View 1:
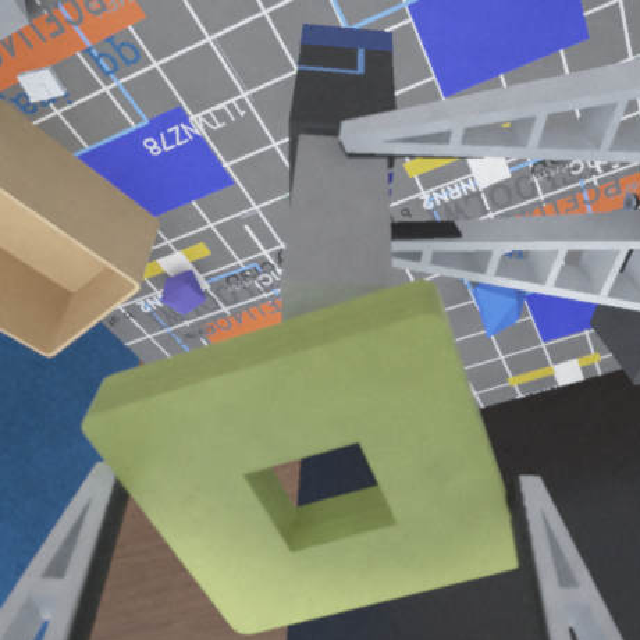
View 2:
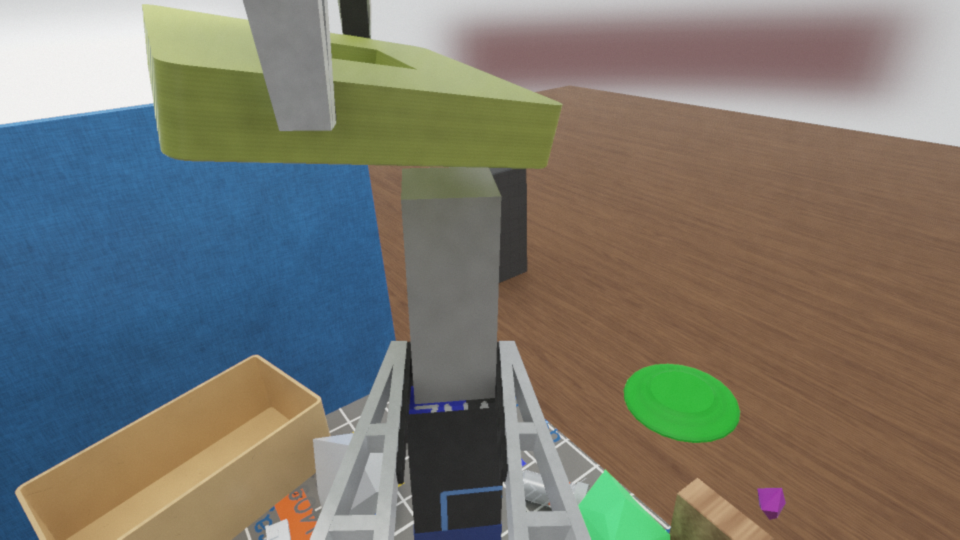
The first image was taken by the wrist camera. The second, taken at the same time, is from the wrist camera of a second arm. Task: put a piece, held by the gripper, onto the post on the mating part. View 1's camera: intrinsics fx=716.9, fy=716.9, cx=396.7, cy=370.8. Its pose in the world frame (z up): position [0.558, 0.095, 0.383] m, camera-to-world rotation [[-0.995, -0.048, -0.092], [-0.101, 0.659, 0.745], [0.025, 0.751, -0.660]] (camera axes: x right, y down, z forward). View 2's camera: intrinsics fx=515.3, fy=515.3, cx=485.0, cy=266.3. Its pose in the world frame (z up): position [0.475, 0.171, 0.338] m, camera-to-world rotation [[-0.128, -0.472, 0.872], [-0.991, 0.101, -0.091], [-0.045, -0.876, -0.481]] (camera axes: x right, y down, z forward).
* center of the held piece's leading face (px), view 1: (325, 456)
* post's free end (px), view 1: (335, 324)
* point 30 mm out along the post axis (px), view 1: (327, 498)
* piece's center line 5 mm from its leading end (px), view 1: (324, 480)
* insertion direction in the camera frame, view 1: [-0.03, -0.71, 0.70]
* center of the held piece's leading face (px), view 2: (338, 113)
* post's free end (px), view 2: (448, 181)
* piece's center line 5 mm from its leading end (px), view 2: (340, 80)
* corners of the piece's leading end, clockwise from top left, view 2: (146, 64), (417, 92), (553, 169), (162, 161)
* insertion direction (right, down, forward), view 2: [-0.01, 0.88, 0.48]
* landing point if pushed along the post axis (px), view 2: (346, 183)
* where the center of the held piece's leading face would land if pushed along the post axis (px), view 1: (327, 401)
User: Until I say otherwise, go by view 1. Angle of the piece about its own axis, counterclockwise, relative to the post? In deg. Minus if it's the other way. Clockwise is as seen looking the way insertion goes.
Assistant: 23
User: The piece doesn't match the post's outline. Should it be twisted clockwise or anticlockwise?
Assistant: clockwise
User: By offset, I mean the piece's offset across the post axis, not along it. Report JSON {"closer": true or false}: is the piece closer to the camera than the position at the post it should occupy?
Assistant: {"closer": false}
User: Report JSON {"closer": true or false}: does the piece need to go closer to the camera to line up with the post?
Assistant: {"closer": true}
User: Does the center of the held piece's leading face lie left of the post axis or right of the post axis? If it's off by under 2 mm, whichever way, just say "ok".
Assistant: ok
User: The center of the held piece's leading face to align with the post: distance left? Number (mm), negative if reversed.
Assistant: -0.6
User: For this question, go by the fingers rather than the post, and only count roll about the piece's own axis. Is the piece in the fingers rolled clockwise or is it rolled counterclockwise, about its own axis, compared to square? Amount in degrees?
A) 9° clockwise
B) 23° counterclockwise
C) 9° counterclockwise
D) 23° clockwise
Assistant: B
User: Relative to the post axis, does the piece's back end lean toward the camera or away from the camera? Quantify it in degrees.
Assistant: toward, 10°
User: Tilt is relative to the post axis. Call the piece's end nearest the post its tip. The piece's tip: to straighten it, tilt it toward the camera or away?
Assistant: Toward, by 10°.
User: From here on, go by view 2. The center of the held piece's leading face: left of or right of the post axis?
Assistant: left
